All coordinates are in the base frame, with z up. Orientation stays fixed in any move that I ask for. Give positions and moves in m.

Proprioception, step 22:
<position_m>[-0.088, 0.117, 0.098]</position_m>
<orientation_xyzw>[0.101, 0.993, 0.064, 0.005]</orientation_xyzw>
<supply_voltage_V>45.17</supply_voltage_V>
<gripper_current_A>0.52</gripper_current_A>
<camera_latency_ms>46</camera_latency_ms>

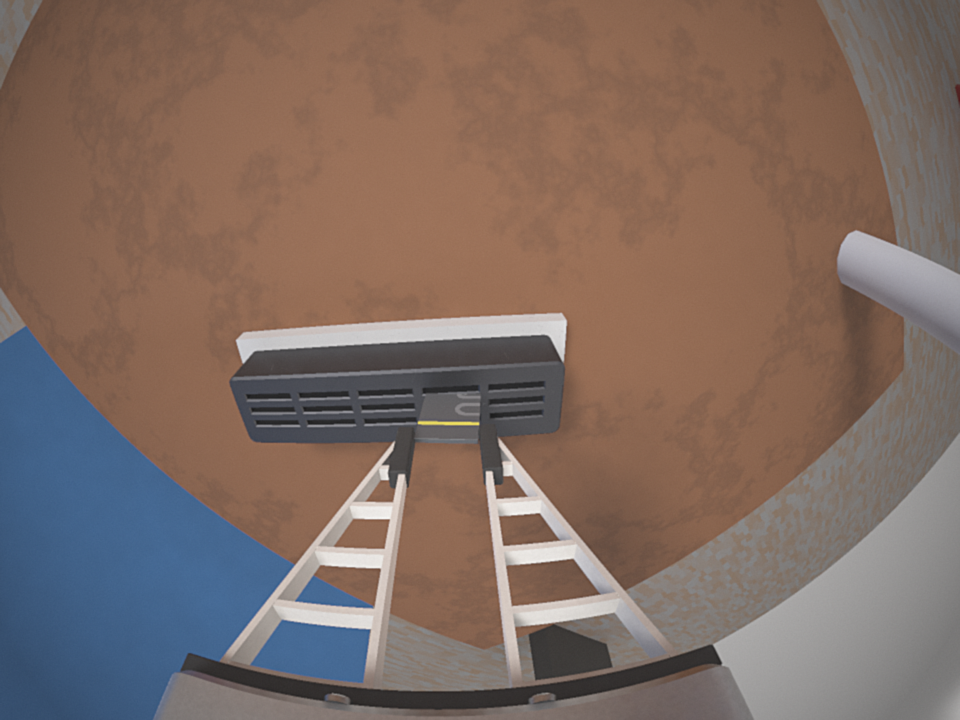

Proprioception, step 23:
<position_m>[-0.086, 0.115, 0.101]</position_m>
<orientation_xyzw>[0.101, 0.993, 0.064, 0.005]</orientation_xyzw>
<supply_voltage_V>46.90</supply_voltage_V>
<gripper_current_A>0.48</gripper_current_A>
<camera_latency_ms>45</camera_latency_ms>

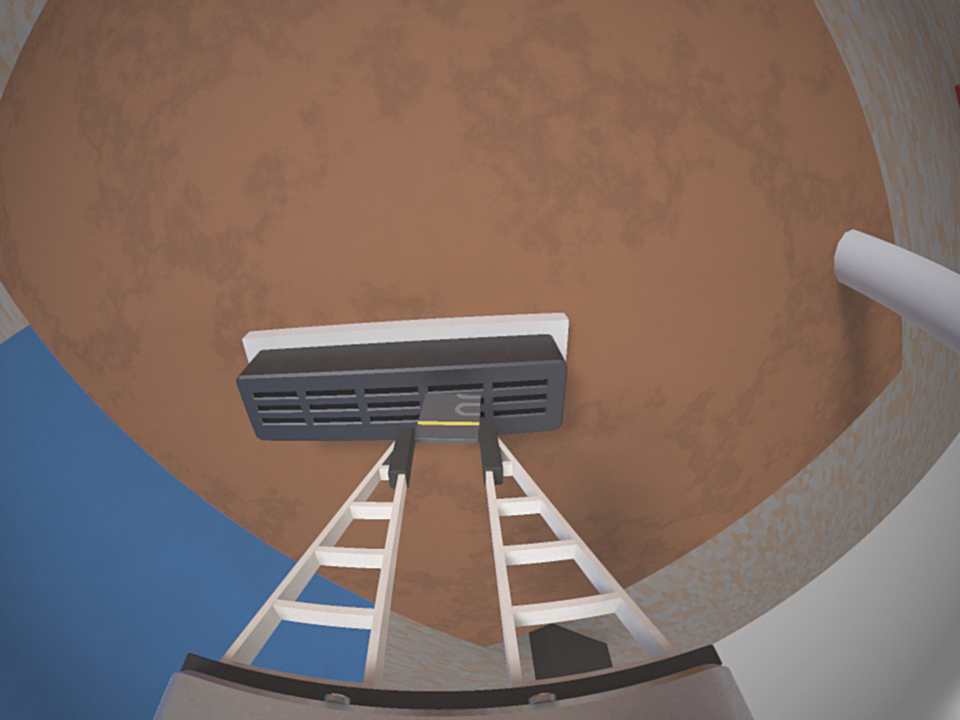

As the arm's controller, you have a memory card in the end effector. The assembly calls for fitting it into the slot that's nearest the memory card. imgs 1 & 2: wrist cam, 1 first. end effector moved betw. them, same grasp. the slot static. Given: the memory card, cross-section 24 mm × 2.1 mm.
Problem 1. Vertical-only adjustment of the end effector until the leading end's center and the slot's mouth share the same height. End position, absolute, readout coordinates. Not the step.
[-0.086, 0.115, 0.094]
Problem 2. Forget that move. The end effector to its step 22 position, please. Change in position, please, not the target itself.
[-0.002, 0.002, -0.003]
